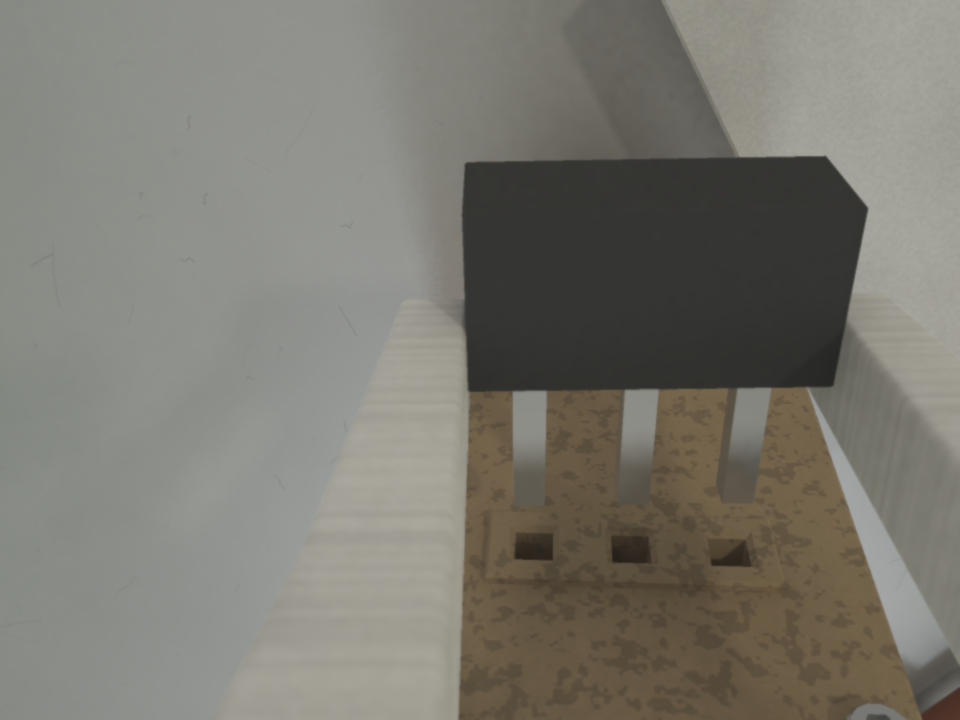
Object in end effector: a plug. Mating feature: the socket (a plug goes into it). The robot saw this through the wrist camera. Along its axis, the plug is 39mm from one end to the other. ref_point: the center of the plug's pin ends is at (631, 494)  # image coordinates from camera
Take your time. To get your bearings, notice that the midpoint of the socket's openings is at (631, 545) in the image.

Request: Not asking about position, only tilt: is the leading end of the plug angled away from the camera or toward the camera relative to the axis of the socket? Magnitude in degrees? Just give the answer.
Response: 2° toward
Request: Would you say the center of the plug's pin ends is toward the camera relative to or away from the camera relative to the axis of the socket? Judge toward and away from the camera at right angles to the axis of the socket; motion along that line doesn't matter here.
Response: Toward
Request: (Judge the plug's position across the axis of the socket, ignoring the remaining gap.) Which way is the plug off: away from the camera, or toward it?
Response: toward
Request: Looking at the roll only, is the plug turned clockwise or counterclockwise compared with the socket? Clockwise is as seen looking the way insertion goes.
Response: Counterclockwise
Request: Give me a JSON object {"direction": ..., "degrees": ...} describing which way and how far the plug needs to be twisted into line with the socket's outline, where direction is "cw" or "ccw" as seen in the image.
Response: {"direction": "cw", "degrees": 4}
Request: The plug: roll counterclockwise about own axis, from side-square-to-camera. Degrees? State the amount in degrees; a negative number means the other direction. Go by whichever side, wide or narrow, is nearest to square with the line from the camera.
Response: 10
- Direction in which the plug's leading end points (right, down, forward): [0.02, 0.85, 0.53]
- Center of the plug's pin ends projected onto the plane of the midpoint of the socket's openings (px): (626, 554)
